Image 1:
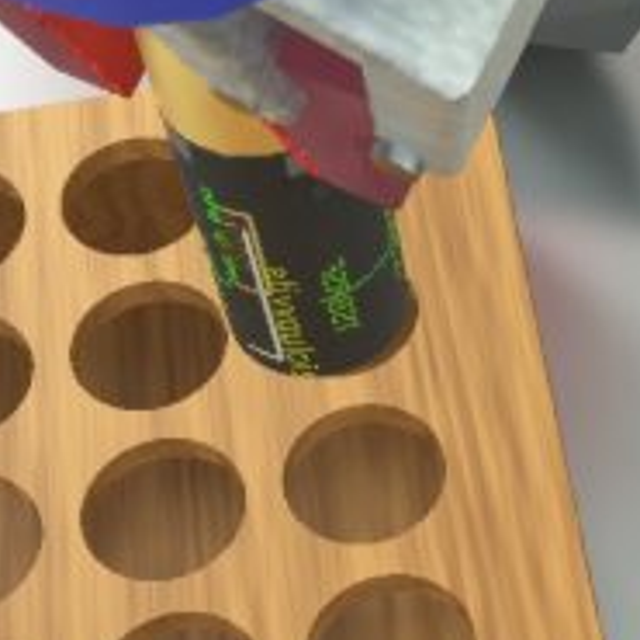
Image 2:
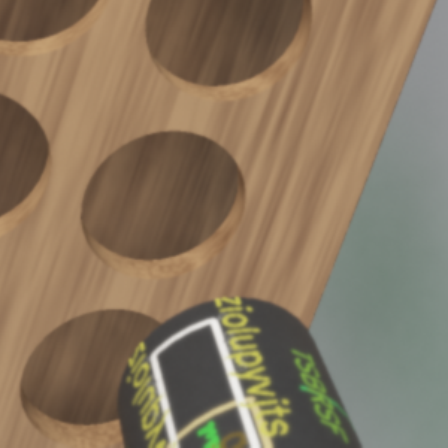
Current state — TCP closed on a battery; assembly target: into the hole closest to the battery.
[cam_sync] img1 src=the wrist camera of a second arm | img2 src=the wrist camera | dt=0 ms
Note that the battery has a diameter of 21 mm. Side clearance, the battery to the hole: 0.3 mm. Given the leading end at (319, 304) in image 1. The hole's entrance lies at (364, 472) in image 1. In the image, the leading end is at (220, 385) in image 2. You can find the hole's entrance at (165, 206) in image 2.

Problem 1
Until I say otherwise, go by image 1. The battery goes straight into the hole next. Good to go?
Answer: Yes. It's lined up and straight, so push it straight in.
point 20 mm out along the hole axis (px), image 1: (342, 387)
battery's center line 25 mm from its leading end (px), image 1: (282, 162)
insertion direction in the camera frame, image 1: [0.01, 0.51, 0.86]
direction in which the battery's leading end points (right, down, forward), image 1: [0.01, 0.50, 0.86]
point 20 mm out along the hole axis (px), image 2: (192, 292)
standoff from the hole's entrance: 37.2 mm
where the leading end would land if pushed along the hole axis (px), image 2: (163, 205)
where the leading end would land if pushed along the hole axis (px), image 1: (362, 472)
